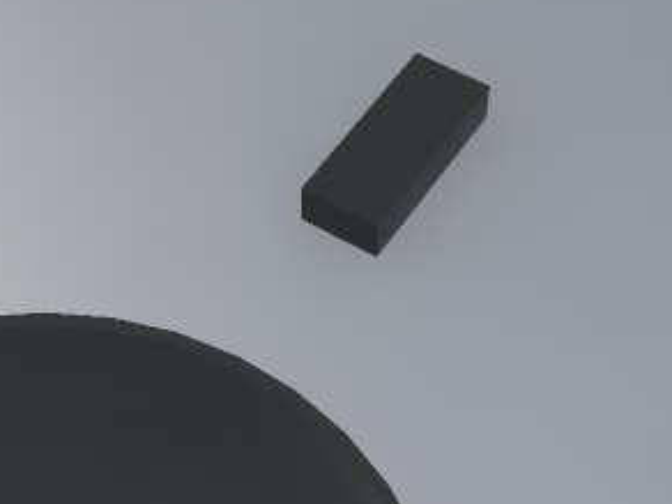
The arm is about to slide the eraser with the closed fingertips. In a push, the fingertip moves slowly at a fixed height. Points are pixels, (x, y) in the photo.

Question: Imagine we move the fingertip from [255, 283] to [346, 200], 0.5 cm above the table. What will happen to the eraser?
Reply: It slides along with almost no turn.
